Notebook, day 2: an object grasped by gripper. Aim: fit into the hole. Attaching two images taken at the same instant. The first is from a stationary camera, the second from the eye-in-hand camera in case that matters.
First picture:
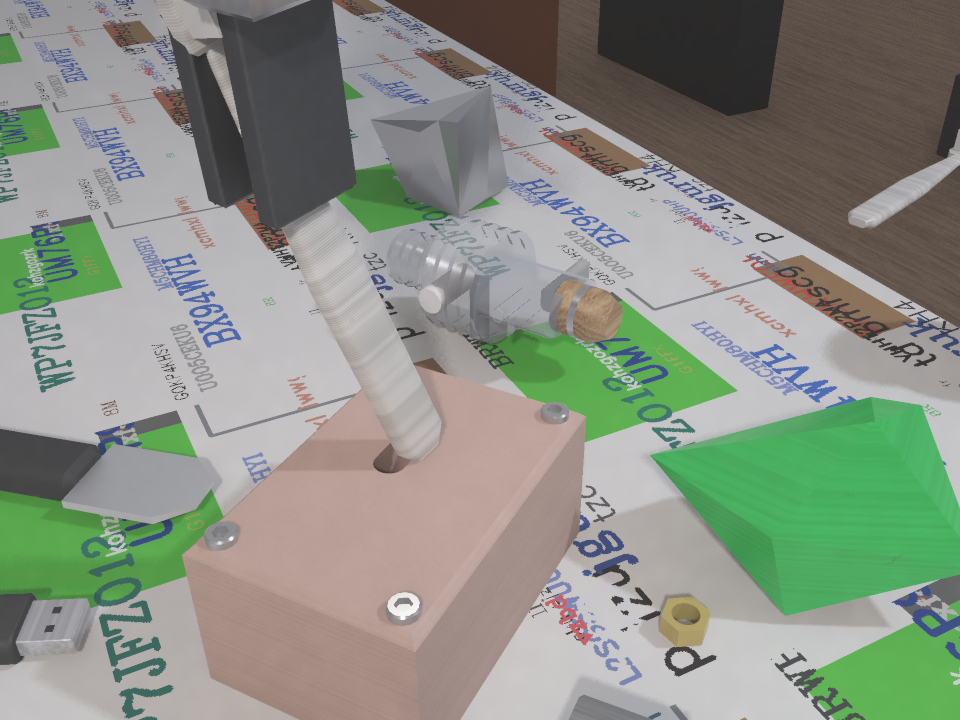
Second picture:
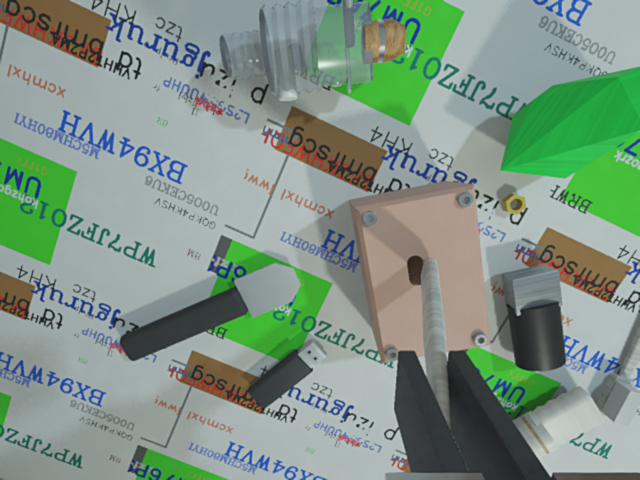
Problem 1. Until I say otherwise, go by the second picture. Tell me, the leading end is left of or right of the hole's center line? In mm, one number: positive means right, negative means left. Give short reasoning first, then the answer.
Leading end at (428, 264), hole at (416, 270)
Gap along the axis ≈ 1.2 mm
Pushed straight in, it lands at (427, 263)
Its miss has a component of 10.9 px right
Scale that way ≈ 2.26 px/mm
Offset = 10.9 / 2.26 = 4.8 mm
Answer: +4.8

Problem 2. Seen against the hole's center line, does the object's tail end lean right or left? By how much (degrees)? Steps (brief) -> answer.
Leading end at (428, 264)
50 mm back along its center line: (434, 344)
If it were straight, that would be at (478, 311)
The difference has a component of 37.1 px left
At about 3.32 px/mm, that's 37.1 / 3.32 = 11.2 mm
Its tail end leans asin(11.2 / 50) = 13° that way, so its leading end points right
Answer: Left, 13 deg

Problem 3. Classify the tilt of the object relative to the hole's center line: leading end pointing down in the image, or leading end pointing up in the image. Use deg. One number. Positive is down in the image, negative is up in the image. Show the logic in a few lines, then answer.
Leading end at (428, 264)
50 mm back along its center line: (434, 344)
If it were straight, that would be at (478, 311)
The difference has a component of 37.0 px down in the image
At about 3.06 px/mm, that's 37.0 / 3.06 = 12.1 mm
Its tail end leans asin(12.1 / 50) = 14° that way, so its leading end points up in the image
Answer: -14

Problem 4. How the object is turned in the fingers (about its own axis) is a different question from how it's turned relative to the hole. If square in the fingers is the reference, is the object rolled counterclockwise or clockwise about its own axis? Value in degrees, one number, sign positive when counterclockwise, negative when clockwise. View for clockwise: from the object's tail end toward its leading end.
-4

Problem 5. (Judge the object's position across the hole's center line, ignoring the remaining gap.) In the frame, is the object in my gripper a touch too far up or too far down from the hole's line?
up

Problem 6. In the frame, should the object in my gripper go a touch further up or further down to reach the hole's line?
down

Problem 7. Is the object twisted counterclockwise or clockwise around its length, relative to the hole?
Clockwise

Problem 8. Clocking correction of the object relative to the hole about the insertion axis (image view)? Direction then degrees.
CCW 16 deg
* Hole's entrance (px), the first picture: (398, 453)
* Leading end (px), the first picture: (425, 450)
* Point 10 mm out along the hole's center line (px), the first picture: (396, 415)
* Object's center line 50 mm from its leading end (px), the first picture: (327, 258)
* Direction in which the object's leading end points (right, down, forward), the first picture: [0.33, 0.76, 0.56]
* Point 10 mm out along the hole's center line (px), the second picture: (422, 277)
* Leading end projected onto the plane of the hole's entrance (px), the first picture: (425, 454)
